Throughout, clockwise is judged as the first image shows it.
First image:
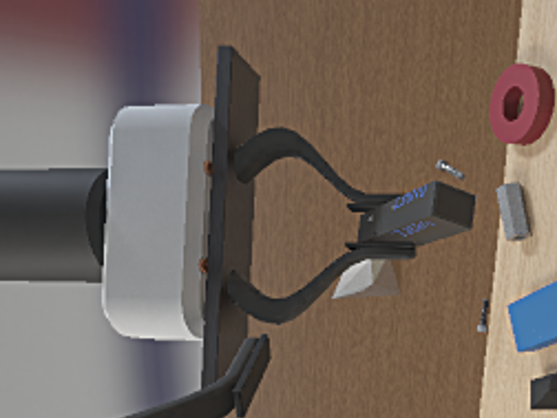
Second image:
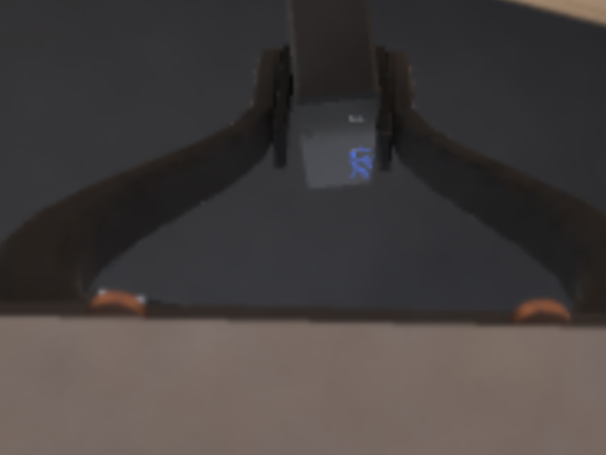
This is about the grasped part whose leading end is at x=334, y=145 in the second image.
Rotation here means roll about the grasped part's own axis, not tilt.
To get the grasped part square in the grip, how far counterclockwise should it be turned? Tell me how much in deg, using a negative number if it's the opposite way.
7
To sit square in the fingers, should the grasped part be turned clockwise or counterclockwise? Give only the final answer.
Counterclockwise
